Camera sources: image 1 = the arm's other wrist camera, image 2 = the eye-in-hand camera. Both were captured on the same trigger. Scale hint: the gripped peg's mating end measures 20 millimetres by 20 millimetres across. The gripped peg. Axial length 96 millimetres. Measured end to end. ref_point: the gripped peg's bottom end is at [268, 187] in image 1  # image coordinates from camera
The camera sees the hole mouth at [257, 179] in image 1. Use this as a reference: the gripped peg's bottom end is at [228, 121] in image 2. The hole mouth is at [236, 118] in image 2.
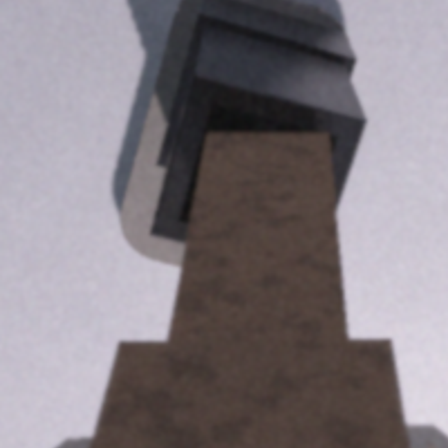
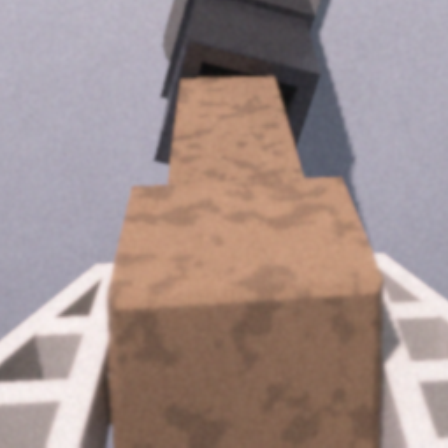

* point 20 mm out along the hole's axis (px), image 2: [236, 158]
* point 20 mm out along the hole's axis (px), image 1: [258, 222]
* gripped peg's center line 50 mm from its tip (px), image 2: [235, 221]
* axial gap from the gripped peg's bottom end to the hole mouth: 0.0028 m
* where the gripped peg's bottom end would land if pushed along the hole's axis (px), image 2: [228, 116]
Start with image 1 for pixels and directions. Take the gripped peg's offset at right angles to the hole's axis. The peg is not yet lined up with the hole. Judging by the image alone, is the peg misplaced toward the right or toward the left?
Toward the right
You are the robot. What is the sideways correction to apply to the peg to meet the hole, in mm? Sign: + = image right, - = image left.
-1.8 mm
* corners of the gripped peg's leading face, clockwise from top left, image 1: [207, 132], [329, 132], [326, 240], [210, 240]
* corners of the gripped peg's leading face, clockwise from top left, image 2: [180, 78], [274, 76], [274, 162], [183, 166]
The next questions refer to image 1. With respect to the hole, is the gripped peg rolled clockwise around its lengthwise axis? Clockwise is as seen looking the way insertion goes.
no
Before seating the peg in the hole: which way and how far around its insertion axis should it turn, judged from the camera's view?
clockwise 16.5°
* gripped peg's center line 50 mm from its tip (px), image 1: [261, 357]
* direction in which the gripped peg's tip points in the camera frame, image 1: [-0.06, -0.37, 0.93]
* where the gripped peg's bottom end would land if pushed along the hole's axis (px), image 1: [268, 182]
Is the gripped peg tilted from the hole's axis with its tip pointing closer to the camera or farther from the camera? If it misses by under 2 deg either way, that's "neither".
closer
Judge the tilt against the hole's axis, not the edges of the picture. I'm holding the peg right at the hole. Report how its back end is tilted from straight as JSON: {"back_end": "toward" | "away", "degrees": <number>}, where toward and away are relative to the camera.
{"back_end": "away", "degrees": 5.0}
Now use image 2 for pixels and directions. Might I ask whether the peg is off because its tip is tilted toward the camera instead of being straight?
No
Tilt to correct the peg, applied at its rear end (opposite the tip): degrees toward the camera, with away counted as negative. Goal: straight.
-5.1°
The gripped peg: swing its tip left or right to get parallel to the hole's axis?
right
